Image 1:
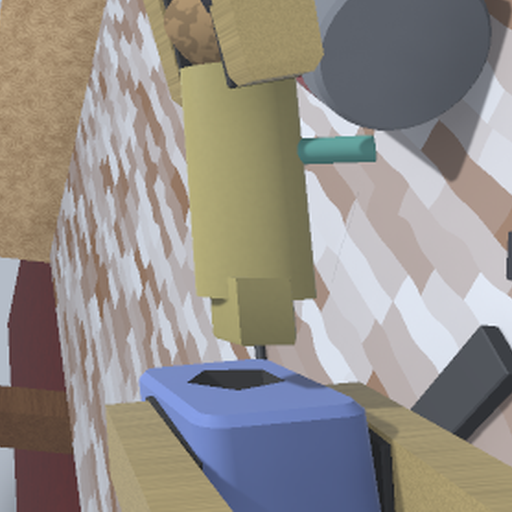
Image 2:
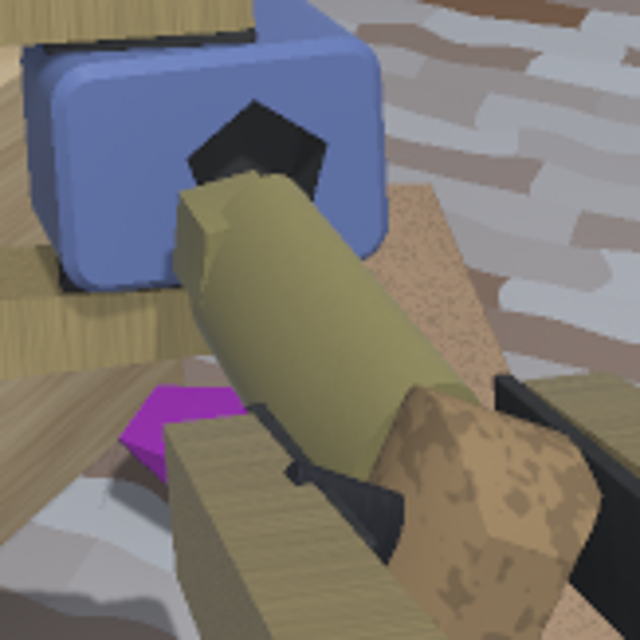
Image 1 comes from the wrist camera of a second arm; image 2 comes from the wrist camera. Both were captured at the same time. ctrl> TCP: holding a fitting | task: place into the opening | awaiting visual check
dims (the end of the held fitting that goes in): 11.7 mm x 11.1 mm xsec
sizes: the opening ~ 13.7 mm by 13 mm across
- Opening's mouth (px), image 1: [234, 378]
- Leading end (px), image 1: [258, 339]
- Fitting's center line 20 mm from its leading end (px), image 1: [246, 196]
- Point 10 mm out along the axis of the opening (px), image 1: [225, 308]
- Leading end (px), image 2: [227, 228]
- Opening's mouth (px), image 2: [258, 173]
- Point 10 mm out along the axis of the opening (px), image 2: [296, 214]
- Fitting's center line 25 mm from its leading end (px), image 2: [331, 375]
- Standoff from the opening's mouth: 6.1 mm
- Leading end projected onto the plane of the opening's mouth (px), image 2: [206, 203]
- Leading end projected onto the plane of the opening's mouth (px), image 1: [264, 384]

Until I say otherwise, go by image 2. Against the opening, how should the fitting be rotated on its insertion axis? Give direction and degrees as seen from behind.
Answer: Anticlockwise 26°

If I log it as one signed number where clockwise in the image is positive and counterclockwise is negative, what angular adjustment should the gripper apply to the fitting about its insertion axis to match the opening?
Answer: -26°

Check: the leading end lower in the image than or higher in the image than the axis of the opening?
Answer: Lower
